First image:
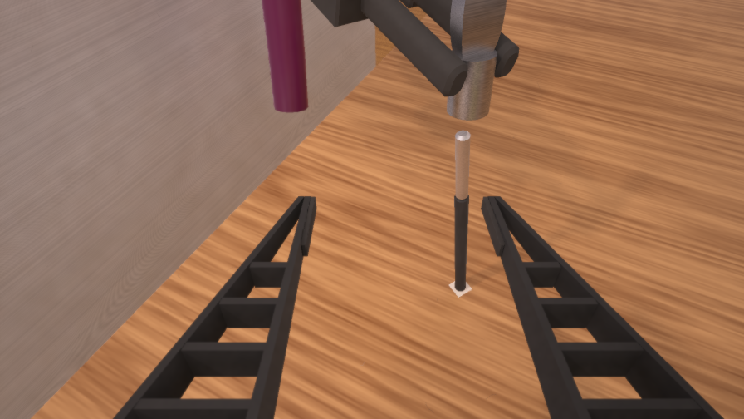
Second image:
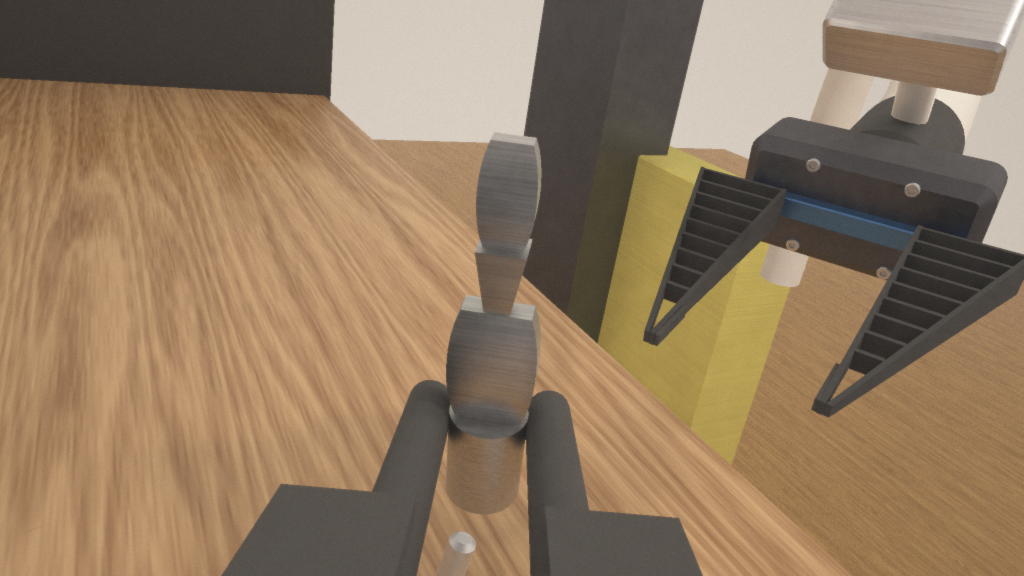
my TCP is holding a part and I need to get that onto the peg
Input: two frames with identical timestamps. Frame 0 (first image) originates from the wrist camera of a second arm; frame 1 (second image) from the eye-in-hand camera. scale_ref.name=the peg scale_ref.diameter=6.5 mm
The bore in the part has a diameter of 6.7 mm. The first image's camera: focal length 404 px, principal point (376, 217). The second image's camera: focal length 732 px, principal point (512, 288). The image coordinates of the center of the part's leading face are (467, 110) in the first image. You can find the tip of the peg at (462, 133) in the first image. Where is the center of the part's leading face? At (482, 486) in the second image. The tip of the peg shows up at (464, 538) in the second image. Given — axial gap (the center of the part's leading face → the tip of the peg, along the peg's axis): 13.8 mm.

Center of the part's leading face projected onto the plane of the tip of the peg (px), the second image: (465, 530)
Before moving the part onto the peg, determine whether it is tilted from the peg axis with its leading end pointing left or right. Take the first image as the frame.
Left
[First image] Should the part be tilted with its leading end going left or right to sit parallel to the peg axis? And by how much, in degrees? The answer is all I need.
4° right
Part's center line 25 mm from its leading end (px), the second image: (489, 402)
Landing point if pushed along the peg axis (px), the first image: (466, 136)
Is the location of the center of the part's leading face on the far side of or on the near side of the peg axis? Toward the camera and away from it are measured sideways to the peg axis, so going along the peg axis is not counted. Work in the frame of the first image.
Near side
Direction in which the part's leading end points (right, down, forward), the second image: [-0.08, 0.84, 0.53]
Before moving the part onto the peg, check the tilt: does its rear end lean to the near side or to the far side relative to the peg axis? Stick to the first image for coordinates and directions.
Far side
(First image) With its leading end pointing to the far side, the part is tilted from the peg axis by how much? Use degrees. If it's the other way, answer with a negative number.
-14
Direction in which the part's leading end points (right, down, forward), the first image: [0.05, 0.75, 0.66]
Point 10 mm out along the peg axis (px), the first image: (463, 115)
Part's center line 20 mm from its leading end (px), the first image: (472, 60)
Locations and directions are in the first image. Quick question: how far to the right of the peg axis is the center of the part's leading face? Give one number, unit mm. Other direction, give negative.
2
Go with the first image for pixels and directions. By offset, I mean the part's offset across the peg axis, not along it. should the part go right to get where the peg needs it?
no
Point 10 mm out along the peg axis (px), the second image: (476, 506)
